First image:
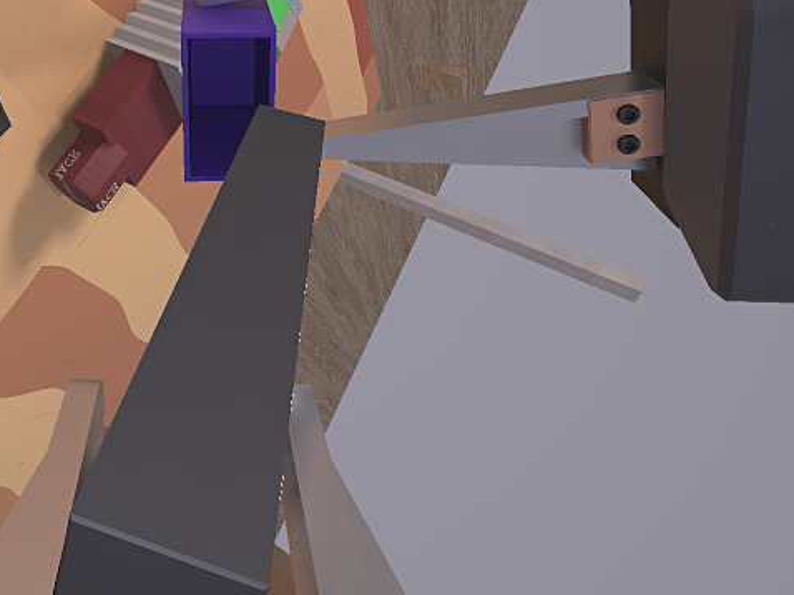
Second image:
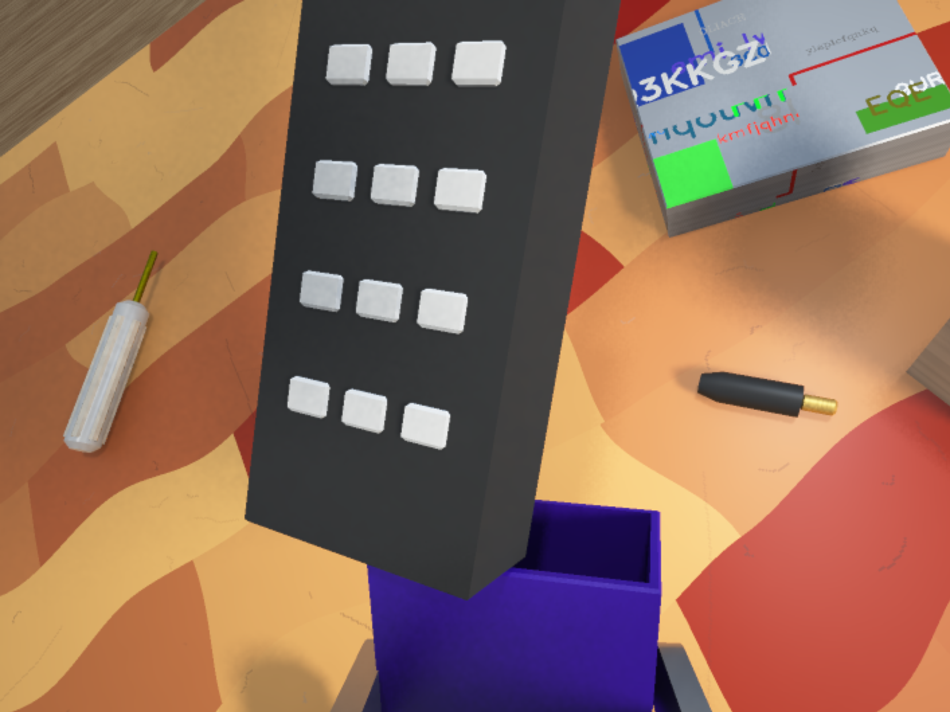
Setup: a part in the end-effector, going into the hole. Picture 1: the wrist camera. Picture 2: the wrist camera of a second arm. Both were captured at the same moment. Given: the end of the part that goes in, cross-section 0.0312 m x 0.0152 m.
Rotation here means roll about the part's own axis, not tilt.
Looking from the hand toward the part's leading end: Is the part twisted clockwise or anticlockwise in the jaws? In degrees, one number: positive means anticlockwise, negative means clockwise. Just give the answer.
-11
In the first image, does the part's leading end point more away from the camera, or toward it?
away
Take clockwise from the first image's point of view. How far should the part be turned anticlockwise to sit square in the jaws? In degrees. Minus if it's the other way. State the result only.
11
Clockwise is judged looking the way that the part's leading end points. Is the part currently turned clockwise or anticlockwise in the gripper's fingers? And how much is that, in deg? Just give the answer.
clockwise, 11°
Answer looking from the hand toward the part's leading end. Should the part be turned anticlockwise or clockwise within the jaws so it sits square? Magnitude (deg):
anticlockwise, 11°
